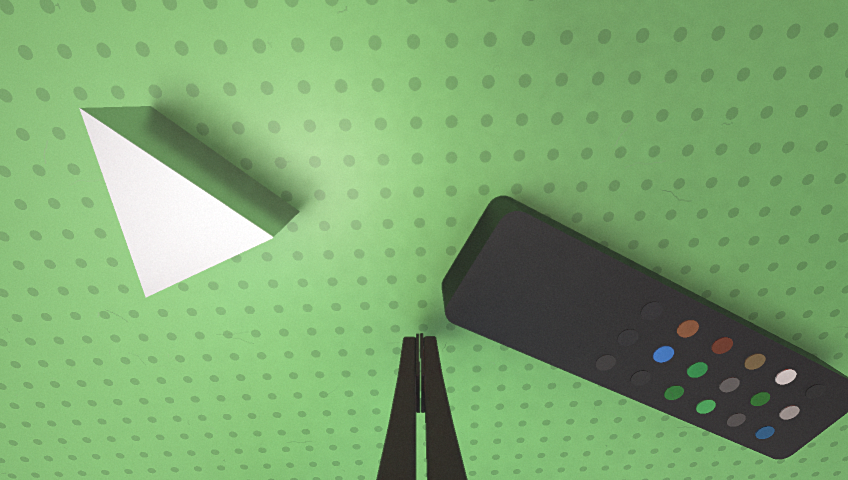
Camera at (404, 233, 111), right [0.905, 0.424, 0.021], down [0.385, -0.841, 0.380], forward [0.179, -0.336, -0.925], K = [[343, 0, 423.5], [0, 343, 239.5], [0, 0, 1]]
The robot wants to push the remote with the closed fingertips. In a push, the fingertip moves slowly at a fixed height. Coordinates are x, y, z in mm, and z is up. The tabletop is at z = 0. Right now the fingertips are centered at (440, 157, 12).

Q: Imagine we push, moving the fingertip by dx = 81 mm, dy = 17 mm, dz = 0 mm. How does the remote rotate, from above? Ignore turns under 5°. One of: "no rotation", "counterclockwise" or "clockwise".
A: no rotation
